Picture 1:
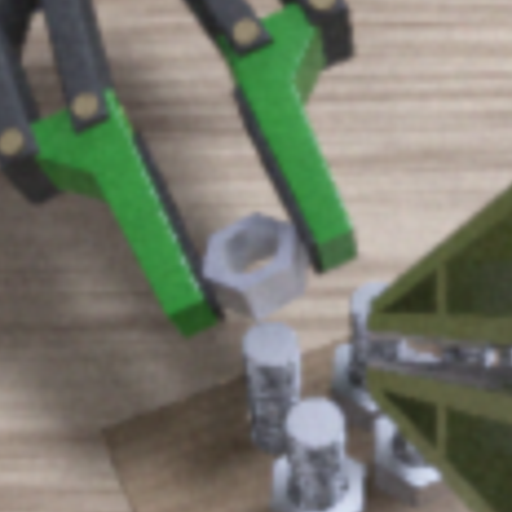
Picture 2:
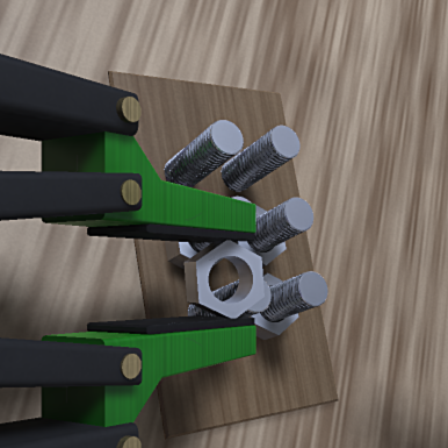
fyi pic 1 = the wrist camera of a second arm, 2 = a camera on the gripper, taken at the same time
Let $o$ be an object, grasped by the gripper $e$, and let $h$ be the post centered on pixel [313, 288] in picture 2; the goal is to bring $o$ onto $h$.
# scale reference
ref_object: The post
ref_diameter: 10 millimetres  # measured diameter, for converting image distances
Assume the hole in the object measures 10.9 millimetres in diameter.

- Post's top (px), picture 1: (315, 421)
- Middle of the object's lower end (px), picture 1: (264, 281)
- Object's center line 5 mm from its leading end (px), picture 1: (255, 263)
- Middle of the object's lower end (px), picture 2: (217, 279)
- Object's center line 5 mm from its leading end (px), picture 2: (225, 279)
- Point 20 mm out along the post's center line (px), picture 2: (360, 270)
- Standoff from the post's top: 2.2 mm
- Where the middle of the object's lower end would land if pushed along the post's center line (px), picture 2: (213, 281)
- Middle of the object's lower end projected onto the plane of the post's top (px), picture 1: (264, 289)
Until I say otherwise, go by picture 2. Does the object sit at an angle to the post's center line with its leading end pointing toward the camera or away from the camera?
Away
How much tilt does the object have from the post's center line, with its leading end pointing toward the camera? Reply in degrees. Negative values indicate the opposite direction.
-11
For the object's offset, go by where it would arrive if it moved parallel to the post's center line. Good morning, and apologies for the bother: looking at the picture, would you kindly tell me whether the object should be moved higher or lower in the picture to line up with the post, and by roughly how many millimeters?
Lower, by 11.6 mm
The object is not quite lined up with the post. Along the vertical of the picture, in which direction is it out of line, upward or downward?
Upward
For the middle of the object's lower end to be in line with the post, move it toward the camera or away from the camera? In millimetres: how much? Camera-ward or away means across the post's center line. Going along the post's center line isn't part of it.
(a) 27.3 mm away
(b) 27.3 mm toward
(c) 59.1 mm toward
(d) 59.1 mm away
a
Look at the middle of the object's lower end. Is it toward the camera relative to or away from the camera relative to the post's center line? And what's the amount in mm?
Toward, 27.3 mm
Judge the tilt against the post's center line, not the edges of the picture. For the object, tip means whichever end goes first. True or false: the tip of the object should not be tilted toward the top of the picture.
True
